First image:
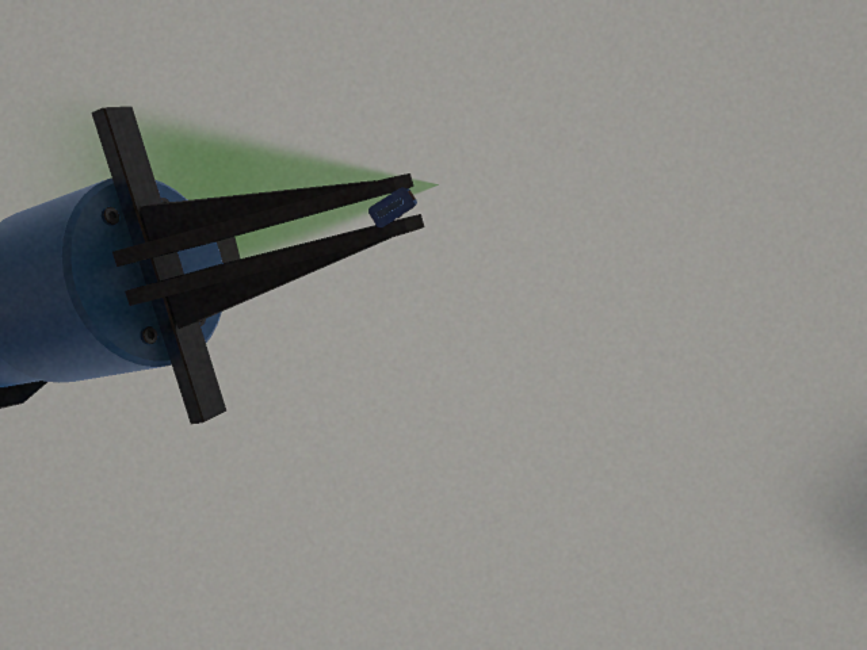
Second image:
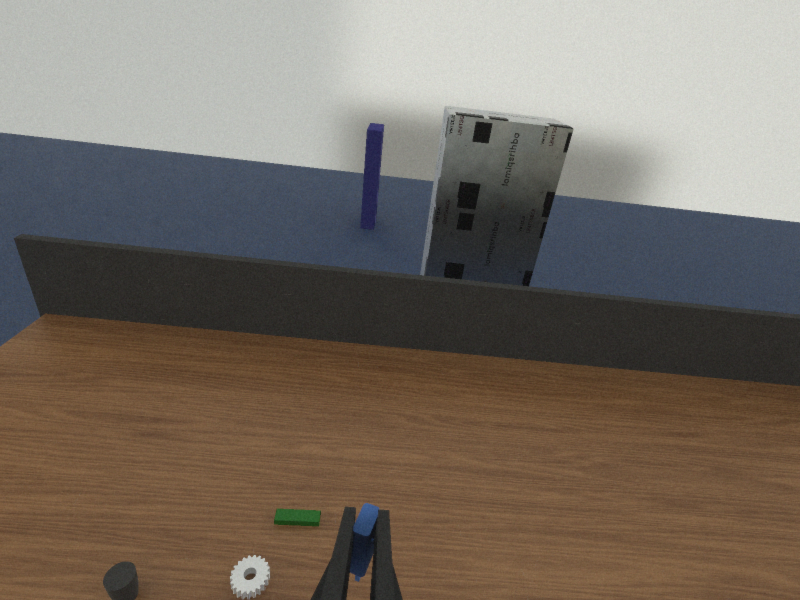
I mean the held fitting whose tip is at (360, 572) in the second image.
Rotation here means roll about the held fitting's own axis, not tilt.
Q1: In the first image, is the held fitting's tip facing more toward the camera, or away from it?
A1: Toward
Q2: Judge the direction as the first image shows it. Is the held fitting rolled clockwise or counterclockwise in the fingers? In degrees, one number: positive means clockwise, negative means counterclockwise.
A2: -16.8
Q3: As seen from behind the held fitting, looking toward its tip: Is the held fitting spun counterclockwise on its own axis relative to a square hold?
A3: No
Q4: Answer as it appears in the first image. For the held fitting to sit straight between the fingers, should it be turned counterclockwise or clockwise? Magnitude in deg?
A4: Clockwise, 16.8°
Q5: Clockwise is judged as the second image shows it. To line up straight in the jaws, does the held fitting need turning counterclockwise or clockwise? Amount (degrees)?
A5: Counterclockwise, 16.8°
